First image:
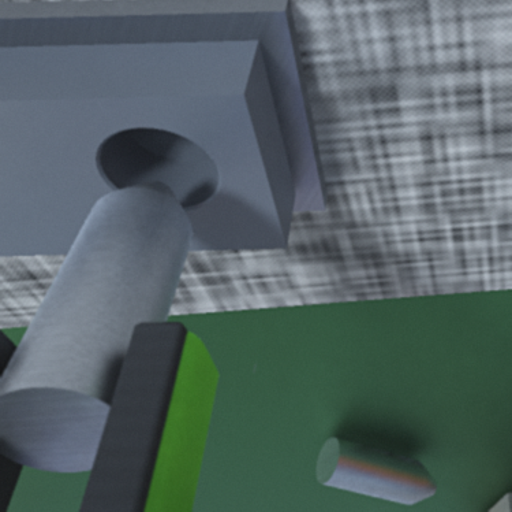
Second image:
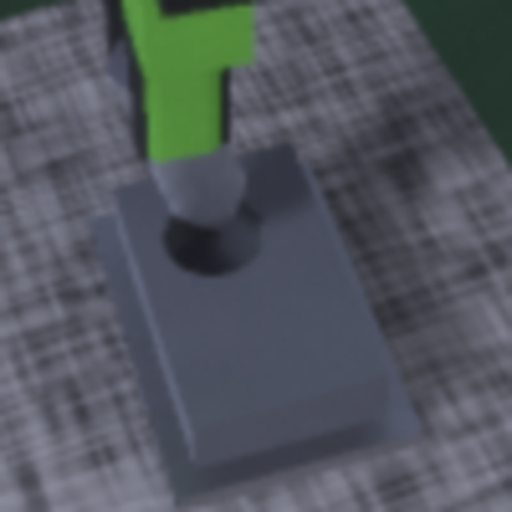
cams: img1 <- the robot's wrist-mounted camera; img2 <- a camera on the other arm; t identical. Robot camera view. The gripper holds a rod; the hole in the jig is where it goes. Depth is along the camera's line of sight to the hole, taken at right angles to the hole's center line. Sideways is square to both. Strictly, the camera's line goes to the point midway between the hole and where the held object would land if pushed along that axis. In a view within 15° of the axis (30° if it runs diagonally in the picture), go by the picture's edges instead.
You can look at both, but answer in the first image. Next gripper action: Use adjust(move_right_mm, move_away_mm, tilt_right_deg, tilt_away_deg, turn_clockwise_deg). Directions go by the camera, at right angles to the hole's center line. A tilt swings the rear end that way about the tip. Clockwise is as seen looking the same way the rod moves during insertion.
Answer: adjust(-0.6, -1.1, 2, 12, 0)
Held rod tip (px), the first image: (155, 194)
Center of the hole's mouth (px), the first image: (159, 172)
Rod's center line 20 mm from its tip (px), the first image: (122, 274)
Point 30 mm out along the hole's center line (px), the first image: (105, 323)
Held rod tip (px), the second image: (218, 219)
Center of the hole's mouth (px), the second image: (213, 234)
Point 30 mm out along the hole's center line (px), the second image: (205, 133)
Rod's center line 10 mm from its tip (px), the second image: (204, 187)
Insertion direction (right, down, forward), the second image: [0.02, 0.53, 0.85]
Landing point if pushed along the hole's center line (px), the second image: (219, 232)
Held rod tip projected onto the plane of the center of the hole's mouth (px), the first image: (162, 177)
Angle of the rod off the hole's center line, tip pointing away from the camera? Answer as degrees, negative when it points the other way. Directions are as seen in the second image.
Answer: -1.9
